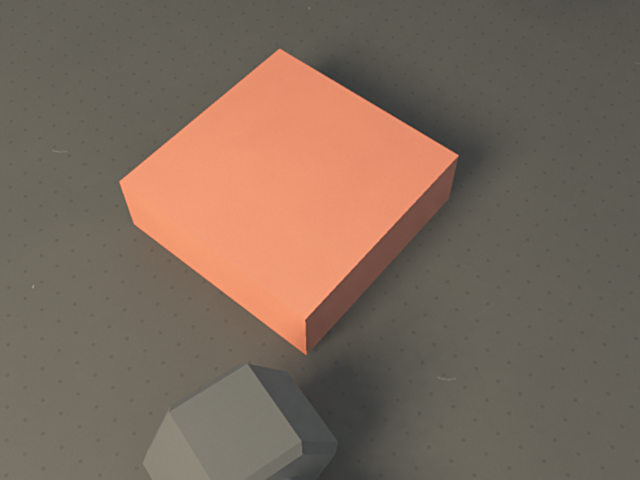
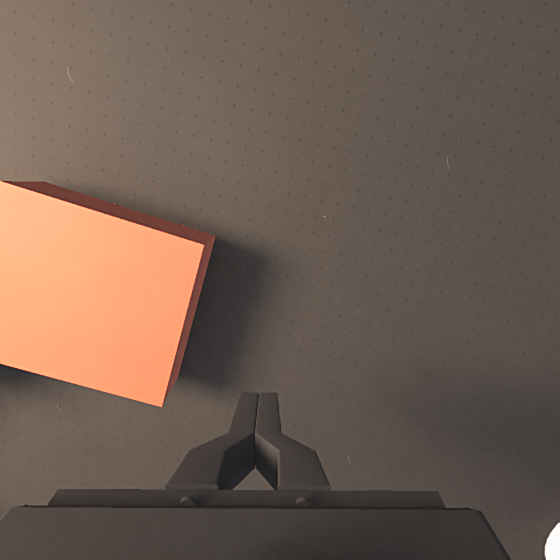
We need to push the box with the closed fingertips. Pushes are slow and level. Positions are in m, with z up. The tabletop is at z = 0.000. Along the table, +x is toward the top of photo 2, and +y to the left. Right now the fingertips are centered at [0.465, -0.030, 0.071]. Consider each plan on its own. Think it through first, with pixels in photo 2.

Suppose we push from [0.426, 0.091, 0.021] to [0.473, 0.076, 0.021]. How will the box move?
Center of mass: [103, 295]
Path: [78, 409] to [89, 344]
Looking along the push, its line passes 0.001 m left of the center of mass.
That leaves almost no lever to turn it.
Answer: It slides along with almost no turn.

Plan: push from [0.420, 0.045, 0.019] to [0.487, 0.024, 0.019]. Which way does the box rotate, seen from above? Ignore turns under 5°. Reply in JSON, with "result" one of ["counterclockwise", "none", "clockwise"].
Center of mass: [103, 295]
Path: [151, 416] to [175, 321]
Looking along the push, its line passes 0.045 m right of the center of mass.
Pushing on the right turns it counterclockwise.
Answer: {"result": "counterclockwise"}

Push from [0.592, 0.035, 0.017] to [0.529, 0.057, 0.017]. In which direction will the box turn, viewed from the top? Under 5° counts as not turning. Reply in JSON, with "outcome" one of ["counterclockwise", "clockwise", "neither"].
Center of mass: [103, 295]
Path: [136, 132] to [112, 251]
The line of the push goes through the center of mass.
That leaves almost no lever to turn it.
Answer: {"outcome": "neither"}

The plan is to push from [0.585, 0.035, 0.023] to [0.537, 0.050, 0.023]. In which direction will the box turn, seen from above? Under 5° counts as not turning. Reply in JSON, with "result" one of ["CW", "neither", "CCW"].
Center of mass: [103, 295]
Path: [133, 146] to [116, 240]
Looking along the push, its line passes 0.004 m left of the center of mass.
That leaves almost no lever to turn it.
Answer: {"result": "neither"}
